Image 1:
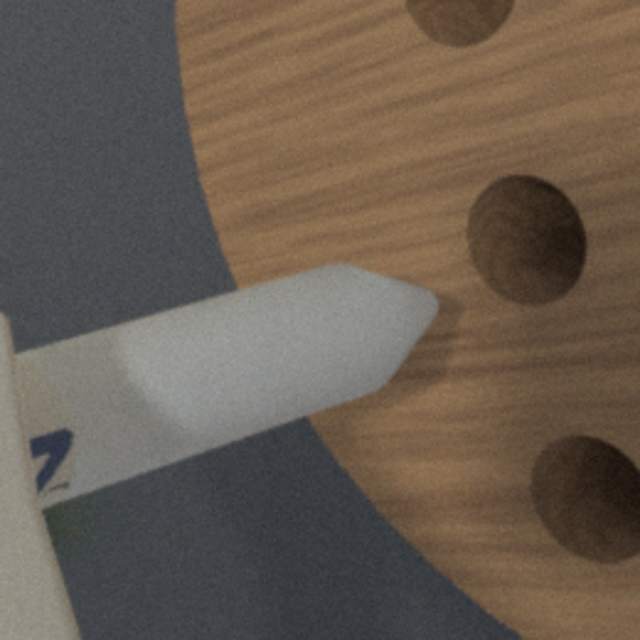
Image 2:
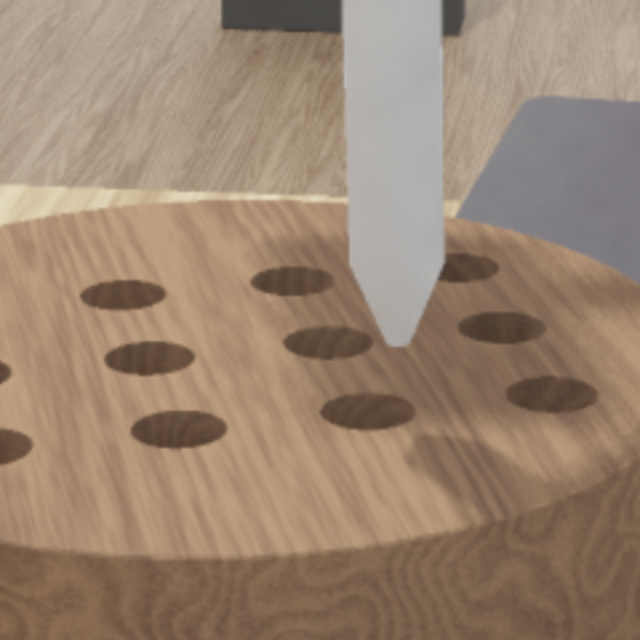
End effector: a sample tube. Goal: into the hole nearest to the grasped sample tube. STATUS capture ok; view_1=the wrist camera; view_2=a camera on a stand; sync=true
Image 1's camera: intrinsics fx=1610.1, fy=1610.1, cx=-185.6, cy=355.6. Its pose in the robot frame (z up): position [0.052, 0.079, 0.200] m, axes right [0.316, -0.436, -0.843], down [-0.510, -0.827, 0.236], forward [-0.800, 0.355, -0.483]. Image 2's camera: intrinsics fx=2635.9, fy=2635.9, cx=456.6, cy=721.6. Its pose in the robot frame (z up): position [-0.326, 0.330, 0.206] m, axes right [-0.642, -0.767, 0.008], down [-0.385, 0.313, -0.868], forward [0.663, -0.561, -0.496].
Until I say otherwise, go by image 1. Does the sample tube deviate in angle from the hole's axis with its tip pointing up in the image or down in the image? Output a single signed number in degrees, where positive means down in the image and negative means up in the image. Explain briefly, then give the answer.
Tip at (424, 304)
30 mm back along its center line: (210, 372)
If it were straight, that would be at (208, 376)
The difference has a component of 3.3 px up in the image
At about 10.99 px/mm, that's 3.3 / 10.99 = 0.3 mm
Its back end leans asin(0.3 / 30) = 1° that way, so its tip points down in the image
So: 1
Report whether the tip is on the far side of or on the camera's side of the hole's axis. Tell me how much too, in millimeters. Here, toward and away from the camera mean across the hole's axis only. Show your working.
Image 1: tip at (424, 304), hole at (524, 240)
Image 2: tip at (398, 342), hole at (368, 411)
Let g be the gap along the axis, d the offset away from image 1's camera, and s the offset downward in image 1
s ≈ 3.0 mm
In image 1 it looks 10.6 mm out along the axis: 0.61 g + 0.8 d - 0.01 s = 10.6
In image 2 it looks 9.6 mm out along the axis: 0.92 g - 0.37 d + 0.13 s = 9.6
Solving: g = 11.8 mm, d = 4.3 mm
So: far side, 4.3 mm
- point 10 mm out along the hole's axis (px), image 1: (460, 261)
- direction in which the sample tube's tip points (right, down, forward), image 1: [0.84, -0.22, 0.49]
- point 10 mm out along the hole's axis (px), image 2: (367, 345)
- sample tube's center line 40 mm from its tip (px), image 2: (393, 57)
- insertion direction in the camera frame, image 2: [-0.01, 0.87, 0.50]
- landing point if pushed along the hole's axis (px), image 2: (398, 420)
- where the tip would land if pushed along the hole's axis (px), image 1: (499, 279)
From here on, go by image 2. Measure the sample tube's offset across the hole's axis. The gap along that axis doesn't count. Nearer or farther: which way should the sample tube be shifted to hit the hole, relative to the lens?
Farther
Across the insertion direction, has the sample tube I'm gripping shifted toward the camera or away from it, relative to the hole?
It has shifted toward the camera.
